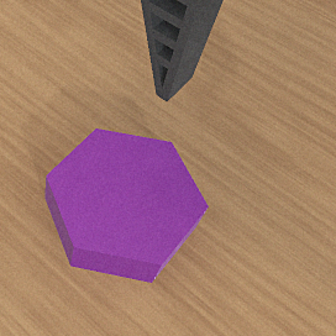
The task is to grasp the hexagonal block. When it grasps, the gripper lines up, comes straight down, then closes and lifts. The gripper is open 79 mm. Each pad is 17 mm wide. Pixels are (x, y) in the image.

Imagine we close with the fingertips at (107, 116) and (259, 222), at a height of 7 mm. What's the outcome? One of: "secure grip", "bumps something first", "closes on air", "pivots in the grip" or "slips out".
slips out
